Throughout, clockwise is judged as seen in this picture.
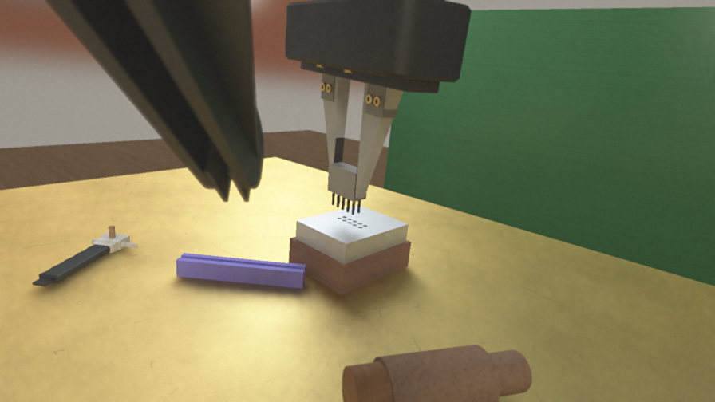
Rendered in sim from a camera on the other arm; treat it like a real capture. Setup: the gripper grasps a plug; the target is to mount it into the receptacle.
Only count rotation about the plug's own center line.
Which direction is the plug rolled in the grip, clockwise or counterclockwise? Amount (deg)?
Counterclockwise, 11°
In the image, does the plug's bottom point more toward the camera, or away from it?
Away
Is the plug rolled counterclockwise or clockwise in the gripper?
Counterclockwise
